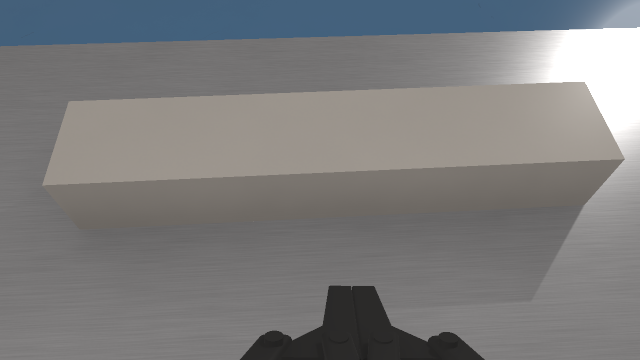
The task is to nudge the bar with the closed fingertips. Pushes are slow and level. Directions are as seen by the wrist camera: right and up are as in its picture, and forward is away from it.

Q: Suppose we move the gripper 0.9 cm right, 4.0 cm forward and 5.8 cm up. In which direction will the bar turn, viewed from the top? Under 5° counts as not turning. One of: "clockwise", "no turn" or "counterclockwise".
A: counterclockwise

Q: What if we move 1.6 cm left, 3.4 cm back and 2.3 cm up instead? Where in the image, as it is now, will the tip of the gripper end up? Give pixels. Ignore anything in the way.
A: (292, 244)

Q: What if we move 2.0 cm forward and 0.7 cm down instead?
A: (347, 311)
